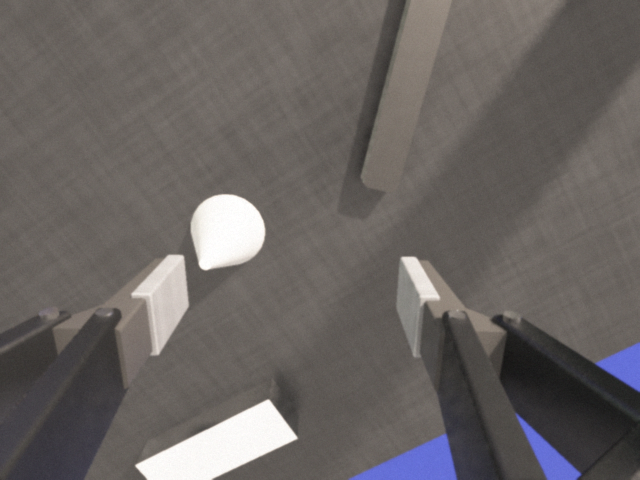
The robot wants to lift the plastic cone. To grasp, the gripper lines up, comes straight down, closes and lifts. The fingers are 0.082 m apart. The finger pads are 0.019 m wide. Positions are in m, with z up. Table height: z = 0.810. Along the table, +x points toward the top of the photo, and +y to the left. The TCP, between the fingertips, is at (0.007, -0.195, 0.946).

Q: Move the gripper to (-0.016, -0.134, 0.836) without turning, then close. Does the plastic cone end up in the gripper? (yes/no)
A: yes
